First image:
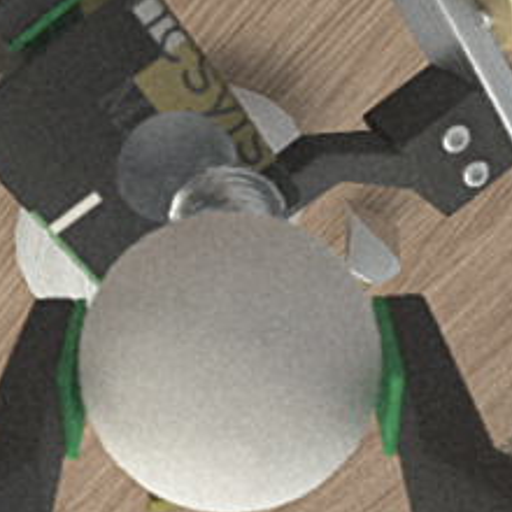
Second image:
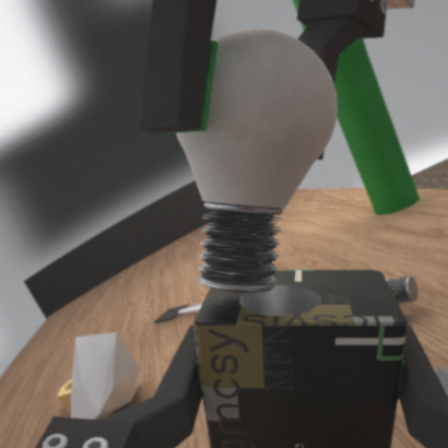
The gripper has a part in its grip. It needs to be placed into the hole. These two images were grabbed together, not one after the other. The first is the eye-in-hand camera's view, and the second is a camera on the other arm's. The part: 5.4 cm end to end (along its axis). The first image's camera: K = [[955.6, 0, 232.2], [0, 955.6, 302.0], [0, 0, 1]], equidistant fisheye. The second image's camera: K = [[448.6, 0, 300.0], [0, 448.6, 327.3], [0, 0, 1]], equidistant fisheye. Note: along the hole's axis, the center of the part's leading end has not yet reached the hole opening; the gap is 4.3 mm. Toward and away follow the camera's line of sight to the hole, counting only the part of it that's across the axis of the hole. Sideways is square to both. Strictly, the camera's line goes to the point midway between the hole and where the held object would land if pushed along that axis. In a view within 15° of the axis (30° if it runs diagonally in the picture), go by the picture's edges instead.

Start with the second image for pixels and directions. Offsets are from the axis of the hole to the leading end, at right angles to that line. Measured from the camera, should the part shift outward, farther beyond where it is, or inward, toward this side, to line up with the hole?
Outward

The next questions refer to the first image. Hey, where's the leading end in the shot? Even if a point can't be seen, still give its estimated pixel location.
(228, 216)

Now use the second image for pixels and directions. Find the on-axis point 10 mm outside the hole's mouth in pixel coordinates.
(279, 255)

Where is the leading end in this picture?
(236, 284)

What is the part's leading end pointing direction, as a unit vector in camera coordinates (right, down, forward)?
[-0.11, 0.95, 0.28]

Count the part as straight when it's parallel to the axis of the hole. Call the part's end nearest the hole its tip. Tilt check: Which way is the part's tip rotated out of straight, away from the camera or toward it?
The tip is rotated 8.9° toward the camera.

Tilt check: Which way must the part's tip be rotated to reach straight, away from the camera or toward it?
The tip must be rotated 8.9° away from the camera.

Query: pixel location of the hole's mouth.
(280, 299)

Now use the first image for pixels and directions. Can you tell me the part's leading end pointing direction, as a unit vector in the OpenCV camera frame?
[-0.01, -0.51, 0.86]

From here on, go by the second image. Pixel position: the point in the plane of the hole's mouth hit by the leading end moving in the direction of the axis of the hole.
(237, 303)

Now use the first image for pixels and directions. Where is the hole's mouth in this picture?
(176, 168)

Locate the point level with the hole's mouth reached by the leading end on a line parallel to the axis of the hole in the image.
(222, 204)

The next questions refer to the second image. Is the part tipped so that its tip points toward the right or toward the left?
Its tip points toward the left.

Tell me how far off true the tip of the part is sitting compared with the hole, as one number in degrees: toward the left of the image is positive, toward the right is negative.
7.4°

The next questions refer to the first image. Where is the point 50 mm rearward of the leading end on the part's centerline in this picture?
(230, 433)

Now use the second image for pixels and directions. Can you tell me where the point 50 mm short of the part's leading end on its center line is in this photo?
(262, 51)
